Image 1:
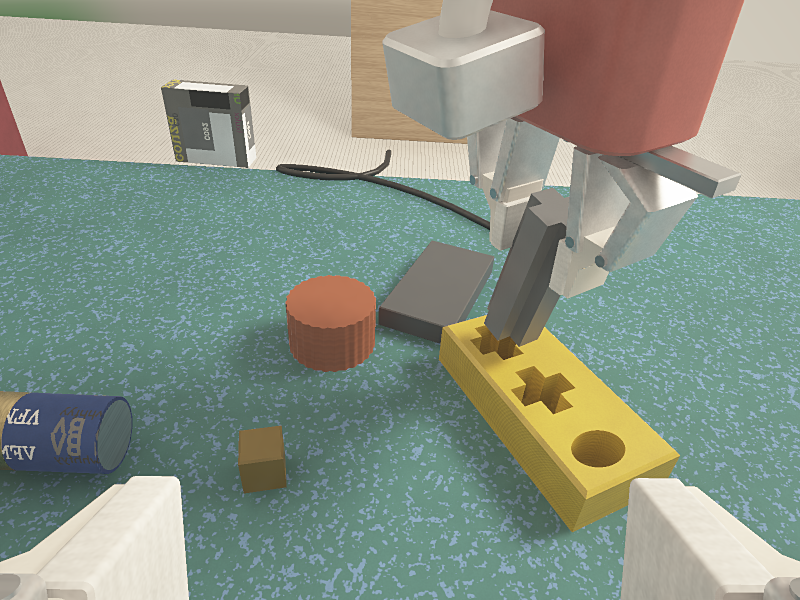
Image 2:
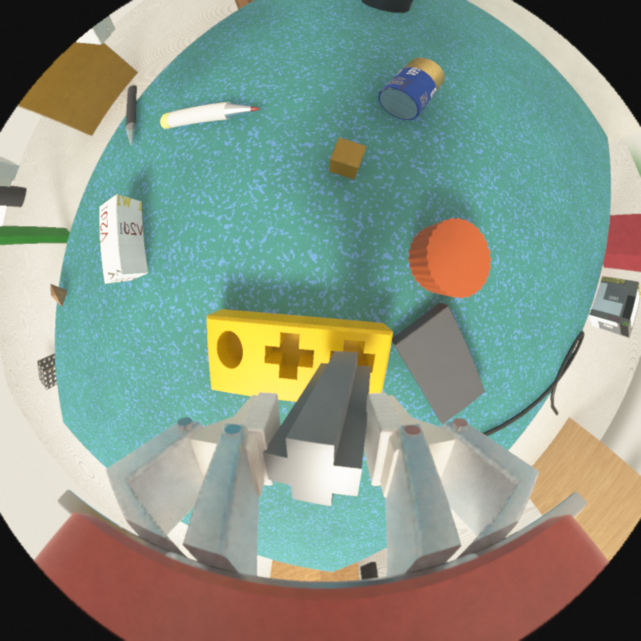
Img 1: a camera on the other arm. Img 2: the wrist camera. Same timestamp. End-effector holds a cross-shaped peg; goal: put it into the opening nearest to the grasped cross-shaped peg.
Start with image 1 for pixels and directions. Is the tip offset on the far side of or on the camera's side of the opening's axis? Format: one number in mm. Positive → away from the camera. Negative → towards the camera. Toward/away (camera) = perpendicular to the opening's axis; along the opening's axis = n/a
-2.5
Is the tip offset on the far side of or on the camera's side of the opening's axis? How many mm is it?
2.5 mm to the camera's side
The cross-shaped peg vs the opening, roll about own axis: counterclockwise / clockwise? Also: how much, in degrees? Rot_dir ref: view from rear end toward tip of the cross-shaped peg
5 degrees counterclockwise
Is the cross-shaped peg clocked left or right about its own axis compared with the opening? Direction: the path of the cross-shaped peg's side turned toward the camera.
right
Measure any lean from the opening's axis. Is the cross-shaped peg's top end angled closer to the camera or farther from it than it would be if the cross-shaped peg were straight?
It's angled closer to the camera.
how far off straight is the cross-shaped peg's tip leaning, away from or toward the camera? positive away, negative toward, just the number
+9°
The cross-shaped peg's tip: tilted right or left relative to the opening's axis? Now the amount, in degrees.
8 degrees left
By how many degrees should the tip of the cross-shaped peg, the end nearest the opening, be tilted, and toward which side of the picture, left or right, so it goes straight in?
8° to the right
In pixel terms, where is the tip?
(512, 323)
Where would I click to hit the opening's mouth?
(498, 340)
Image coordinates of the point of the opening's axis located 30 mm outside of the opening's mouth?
(507, 294)
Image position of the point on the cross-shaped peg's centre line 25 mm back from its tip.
(527, 289)
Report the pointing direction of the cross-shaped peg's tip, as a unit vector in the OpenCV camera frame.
[-0.14, 0.67, 0.73]
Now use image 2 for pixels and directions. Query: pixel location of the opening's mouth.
(352, 362)
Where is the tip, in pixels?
(345, 375)
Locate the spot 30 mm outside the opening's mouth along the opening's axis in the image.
(358, 385)
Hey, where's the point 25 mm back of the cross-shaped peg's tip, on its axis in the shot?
(338, 397)
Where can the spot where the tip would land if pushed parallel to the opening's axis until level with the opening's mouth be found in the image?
(343, 364)
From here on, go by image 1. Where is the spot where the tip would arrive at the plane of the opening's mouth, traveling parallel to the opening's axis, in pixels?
(507, 345)
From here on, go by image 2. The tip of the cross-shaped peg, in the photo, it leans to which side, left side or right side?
right
